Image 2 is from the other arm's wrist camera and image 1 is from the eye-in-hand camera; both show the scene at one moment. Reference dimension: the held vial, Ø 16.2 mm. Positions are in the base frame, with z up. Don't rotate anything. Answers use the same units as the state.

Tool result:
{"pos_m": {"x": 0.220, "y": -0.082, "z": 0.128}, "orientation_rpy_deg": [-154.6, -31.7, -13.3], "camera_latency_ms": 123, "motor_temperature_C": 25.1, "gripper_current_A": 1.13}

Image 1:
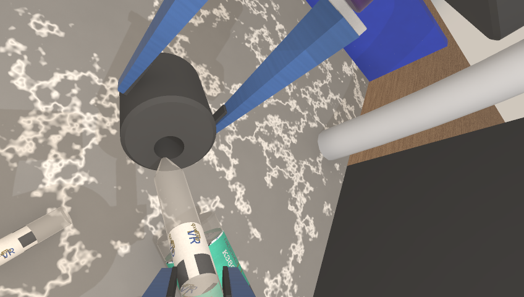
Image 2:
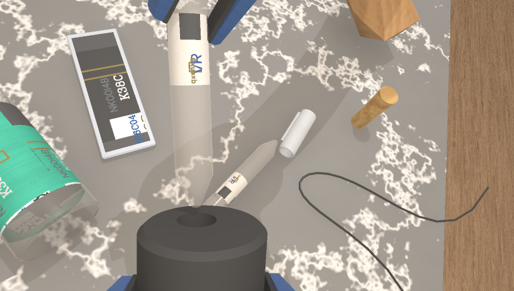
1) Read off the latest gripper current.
1.13 A
